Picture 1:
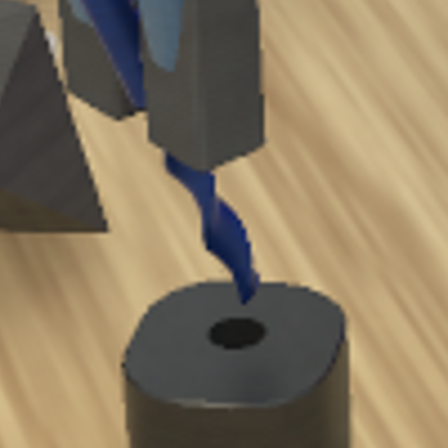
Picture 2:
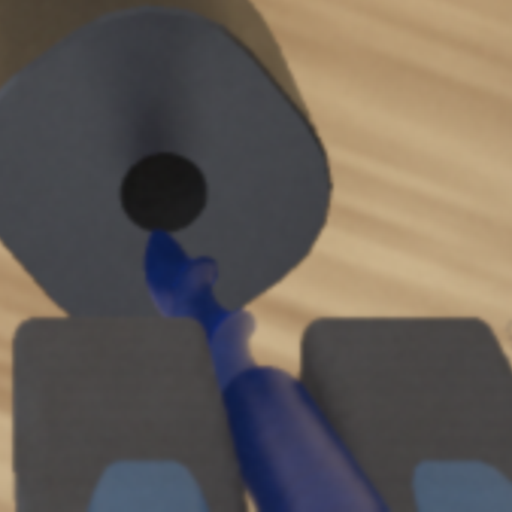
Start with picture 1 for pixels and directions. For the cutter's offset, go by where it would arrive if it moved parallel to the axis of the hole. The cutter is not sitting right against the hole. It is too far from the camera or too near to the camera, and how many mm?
Too far from the camera, by 1.2 mm.
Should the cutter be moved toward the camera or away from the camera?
toward the camera
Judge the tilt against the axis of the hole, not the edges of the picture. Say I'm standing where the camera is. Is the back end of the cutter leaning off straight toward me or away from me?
Toward
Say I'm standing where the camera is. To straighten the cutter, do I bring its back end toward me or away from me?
Away
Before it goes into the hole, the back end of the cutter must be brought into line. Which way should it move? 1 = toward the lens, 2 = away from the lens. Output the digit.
2
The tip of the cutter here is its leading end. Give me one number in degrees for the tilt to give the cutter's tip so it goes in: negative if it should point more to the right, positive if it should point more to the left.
+17°
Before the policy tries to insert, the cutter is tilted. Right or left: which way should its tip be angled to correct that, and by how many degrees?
Left, 17 degrees
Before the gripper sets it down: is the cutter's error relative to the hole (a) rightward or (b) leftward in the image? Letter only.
a
